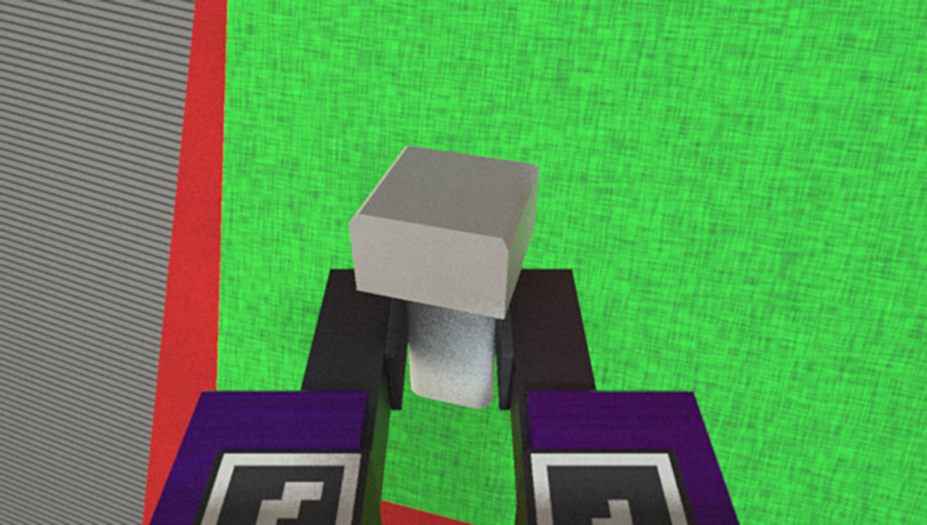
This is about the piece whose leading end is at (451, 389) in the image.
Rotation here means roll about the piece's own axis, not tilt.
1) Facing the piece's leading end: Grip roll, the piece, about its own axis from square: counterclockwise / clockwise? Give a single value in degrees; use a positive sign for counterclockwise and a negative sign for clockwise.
15.8
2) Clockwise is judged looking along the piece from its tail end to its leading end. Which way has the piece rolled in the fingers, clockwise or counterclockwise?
clockwise
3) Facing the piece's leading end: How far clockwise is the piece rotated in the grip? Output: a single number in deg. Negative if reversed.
-15.8
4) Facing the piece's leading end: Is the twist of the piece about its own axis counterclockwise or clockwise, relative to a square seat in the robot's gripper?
counterclockwise
